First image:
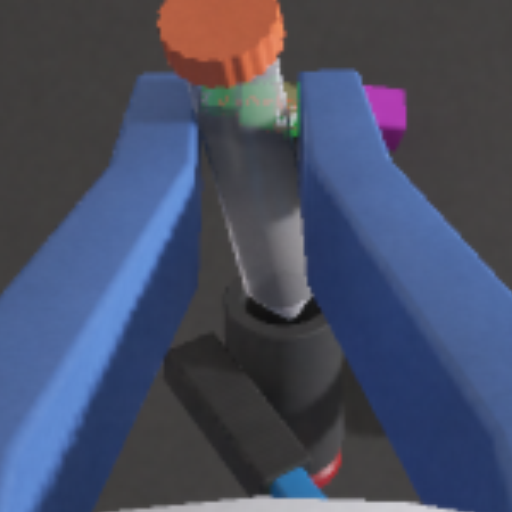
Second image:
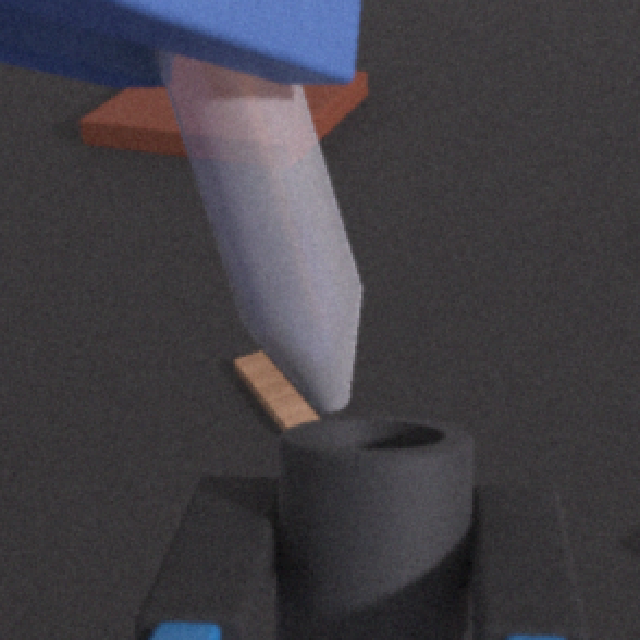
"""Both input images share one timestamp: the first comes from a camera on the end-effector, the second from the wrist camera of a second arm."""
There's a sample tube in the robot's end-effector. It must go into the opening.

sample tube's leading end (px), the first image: [290, 310]
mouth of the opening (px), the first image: [284, 297]
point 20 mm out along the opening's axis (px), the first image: [283, 200]
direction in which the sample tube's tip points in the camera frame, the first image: [0.12, 0.63, 0.77]
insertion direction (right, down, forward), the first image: [0.00, 0.85, 0.52]
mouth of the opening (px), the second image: [377, 434]
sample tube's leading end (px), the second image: [334, 405]
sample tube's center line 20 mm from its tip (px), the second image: [276, 220]
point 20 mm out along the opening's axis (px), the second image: [382, 247]
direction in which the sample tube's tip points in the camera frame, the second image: [0.26, 0.94, 0.22]
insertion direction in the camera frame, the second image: [-0.03, 1.00, 0.02]
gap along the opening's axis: 4.4 mm
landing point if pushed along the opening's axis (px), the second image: [332, 449]
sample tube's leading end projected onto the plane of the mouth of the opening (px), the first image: [290, 331]

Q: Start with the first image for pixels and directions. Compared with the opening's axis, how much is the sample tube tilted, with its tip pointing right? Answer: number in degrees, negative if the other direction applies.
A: 7

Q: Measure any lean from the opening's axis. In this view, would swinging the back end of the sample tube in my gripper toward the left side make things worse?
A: Yes

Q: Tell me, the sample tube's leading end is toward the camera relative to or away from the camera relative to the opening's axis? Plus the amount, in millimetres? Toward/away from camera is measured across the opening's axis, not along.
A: toward, 8.7 mm

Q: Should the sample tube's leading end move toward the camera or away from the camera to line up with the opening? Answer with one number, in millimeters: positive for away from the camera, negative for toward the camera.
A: 8.7

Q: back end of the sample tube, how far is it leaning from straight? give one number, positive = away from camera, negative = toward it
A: -20°

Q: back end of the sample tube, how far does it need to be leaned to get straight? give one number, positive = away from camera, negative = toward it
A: +20°

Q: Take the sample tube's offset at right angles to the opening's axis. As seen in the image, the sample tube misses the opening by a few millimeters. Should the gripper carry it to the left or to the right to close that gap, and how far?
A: To the left, 0.9 mm

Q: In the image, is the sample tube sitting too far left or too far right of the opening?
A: Right
